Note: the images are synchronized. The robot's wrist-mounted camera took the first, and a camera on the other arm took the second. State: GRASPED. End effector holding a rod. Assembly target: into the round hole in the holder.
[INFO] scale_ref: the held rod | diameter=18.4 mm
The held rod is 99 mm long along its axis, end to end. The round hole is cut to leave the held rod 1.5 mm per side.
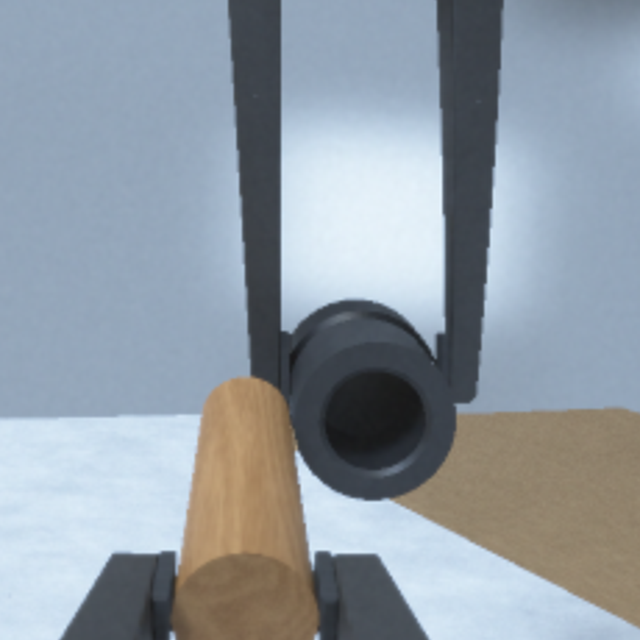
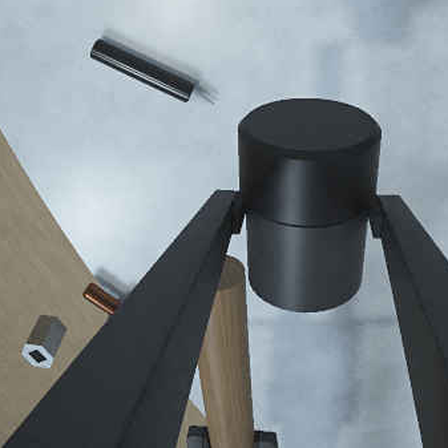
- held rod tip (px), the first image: [245, 419]
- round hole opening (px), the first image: [376, 422]
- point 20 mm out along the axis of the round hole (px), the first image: [387, 449]
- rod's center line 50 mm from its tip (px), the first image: [245, 496]
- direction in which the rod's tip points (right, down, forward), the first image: [0.02, -0.21, 0.98]
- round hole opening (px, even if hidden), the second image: [305, 274]
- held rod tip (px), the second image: [215, 271]
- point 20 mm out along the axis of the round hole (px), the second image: [303, 320]
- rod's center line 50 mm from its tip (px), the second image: [225, 376]
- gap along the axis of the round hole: 0.2 mm
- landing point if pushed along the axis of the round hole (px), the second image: [215, 271]
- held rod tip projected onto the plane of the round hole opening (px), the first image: [245, 419]

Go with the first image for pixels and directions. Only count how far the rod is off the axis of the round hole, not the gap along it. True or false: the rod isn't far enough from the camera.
True

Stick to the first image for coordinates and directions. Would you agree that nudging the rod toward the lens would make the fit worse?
Yes

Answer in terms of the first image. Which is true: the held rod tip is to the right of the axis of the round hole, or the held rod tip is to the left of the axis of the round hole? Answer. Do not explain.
left

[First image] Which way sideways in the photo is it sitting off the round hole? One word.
left
